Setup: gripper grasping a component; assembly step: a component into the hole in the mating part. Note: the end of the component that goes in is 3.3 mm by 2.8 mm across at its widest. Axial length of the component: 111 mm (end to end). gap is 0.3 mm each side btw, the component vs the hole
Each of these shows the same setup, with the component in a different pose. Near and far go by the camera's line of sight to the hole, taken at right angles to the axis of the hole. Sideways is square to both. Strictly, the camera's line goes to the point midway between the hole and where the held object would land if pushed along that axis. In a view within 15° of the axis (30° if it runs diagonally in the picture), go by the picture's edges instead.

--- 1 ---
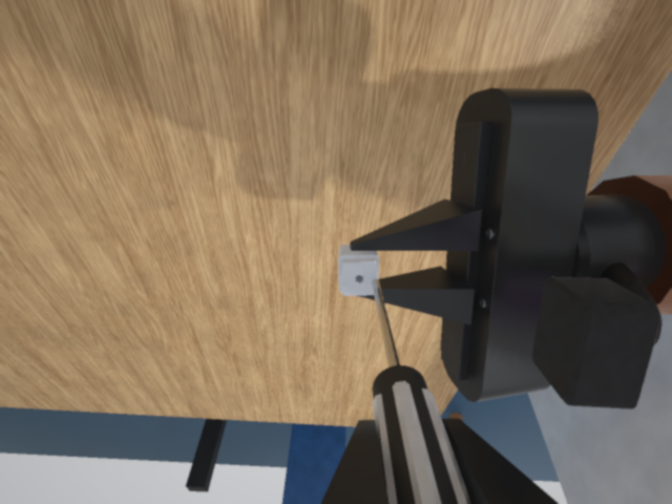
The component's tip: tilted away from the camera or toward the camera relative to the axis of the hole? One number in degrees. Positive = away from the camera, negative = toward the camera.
0

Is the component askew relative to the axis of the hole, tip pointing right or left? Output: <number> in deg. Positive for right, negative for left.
0

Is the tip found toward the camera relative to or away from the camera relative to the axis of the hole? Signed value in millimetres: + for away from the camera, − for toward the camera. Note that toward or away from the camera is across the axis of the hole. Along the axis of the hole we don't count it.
2
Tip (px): [375, 281]
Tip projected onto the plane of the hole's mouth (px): [375, 281]
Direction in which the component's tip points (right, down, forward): [0.00, -0.29, 0.96]

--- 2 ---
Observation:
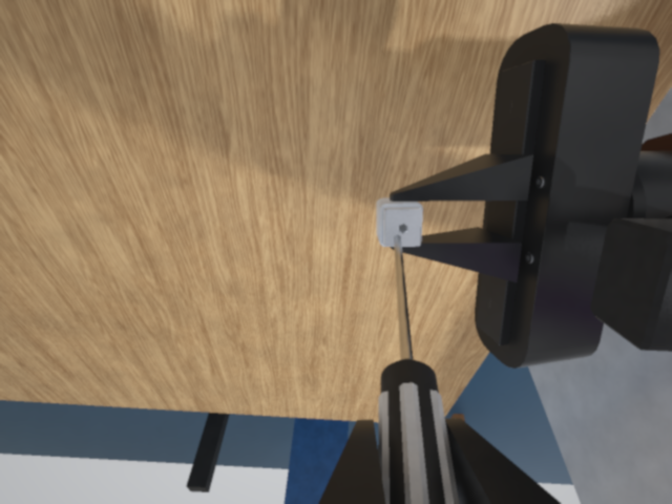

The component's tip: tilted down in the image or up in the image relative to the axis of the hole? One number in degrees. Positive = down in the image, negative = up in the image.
-15

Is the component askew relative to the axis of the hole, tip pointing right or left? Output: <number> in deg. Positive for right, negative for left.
5

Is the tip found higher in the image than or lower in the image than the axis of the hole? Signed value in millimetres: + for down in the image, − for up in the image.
4
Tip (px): [397, 237]
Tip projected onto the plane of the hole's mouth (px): [397, 237]
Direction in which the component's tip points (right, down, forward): [0.09, -0.52, 0.85]

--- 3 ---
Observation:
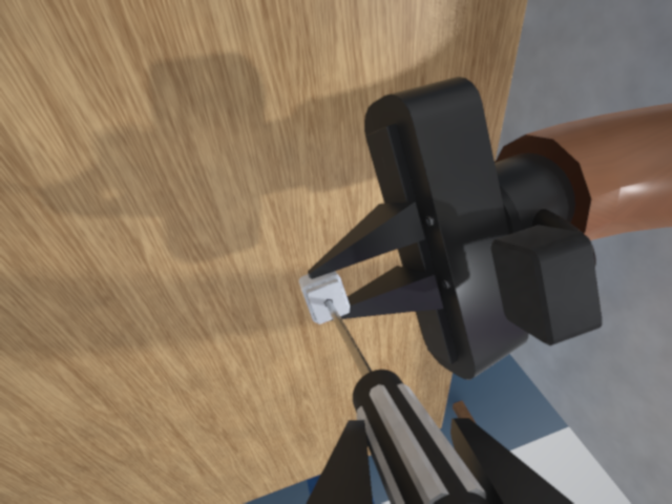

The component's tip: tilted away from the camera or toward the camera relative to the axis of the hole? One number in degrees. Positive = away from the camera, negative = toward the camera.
0

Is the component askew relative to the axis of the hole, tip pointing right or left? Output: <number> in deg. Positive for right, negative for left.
0

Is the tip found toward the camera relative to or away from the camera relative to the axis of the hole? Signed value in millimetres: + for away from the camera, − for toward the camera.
0
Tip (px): [328, 303]
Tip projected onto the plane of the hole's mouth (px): [328, 303]
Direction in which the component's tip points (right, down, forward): [-0.22, -0.17, 0.96]

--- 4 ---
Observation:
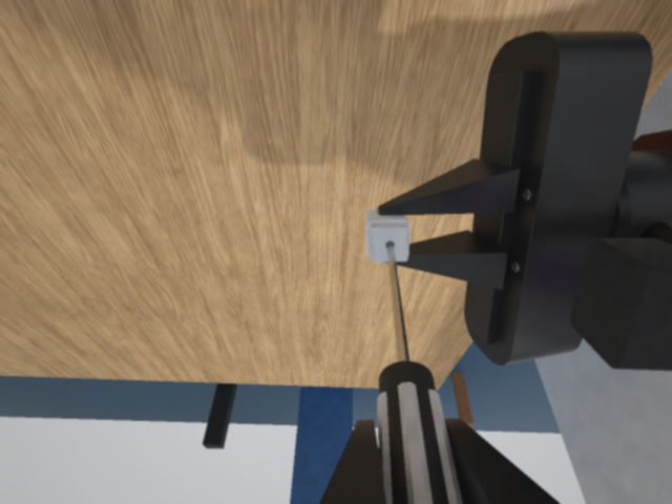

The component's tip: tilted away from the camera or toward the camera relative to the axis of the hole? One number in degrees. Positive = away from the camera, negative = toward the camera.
-4

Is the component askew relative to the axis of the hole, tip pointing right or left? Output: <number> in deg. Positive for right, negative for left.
5

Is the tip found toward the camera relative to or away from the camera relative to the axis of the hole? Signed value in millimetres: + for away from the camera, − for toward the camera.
1
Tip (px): [390, 248]
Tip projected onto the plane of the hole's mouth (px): [390, 248]
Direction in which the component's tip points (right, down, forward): [0.06, -0.46, 0.88]

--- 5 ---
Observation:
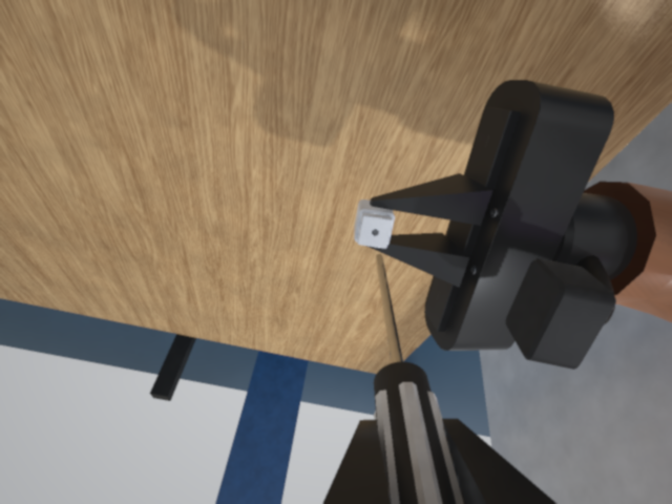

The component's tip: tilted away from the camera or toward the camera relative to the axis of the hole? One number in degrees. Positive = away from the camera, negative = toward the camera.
0

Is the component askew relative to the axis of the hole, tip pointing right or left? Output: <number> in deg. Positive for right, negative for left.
0

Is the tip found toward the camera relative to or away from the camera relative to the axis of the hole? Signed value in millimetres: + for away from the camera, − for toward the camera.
0
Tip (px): [379, 256]
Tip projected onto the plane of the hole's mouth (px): [374, 232]
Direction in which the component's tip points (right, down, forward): [0.01, -0.42, 0.91]

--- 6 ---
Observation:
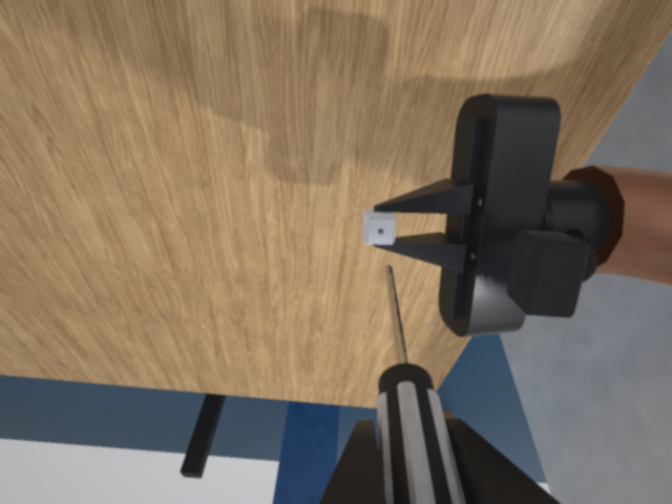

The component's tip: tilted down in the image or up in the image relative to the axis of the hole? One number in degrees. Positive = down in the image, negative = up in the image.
-5

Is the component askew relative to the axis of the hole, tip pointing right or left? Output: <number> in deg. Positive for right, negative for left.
3

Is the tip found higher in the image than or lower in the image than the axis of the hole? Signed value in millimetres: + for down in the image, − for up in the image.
2
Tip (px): [388, 267]
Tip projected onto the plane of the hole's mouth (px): [376, 235]
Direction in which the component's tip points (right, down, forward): [0.06, -0.36, 0.93]

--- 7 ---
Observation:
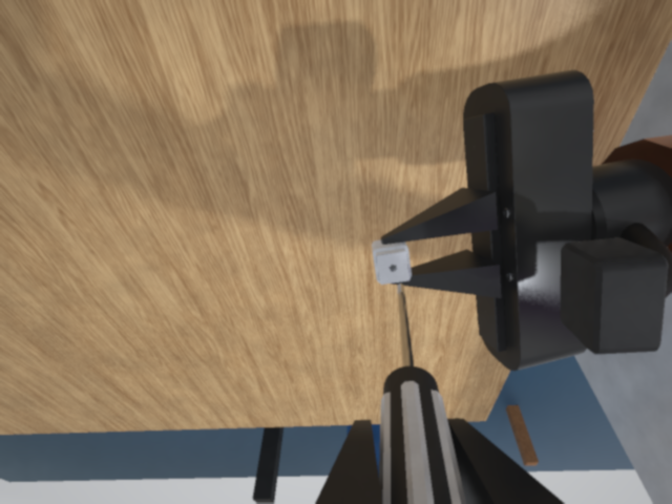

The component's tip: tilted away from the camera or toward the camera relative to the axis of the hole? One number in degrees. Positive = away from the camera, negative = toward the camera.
2

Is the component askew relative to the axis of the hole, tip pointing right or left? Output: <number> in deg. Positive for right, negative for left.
4

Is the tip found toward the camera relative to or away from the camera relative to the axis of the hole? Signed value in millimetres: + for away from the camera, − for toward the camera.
2
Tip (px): [400, 286]
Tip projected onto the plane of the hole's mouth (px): [396, 270]
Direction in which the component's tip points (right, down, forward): [0.12, -0.26, 0.96]

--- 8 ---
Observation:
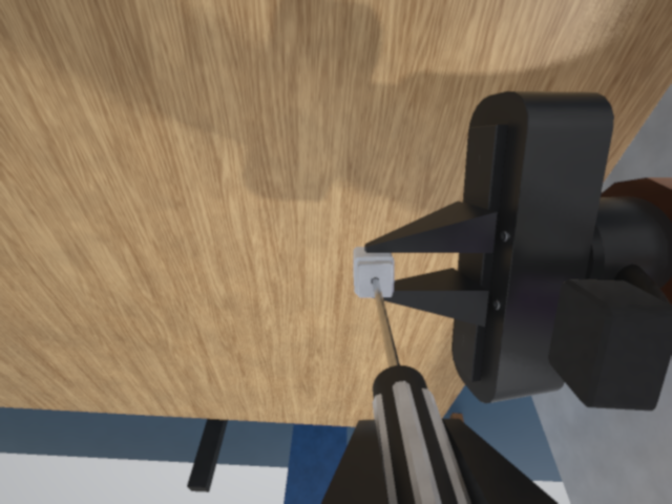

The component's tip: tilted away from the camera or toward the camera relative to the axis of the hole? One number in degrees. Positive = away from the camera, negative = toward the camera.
0

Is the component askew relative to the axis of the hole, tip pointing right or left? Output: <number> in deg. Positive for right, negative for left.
0

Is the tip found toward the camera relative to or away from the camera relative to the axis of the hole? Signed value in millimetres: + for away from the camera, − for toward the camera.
0
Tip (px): [375, 281]
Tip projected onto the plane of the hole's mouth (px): [375, 281]
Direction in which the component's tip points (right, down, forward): [0.00, -0.29, 0.96]
